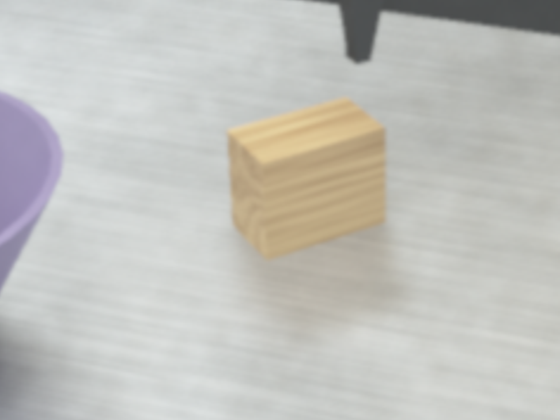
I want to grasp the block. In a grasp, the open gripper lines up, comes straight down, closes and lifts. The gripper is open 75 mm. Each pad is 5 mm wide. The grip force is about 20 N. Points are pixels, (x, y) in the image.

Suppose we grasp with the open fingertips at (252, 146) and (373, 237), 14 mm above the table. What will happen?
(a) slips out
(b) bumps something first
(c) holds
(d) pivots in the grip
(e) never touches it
c
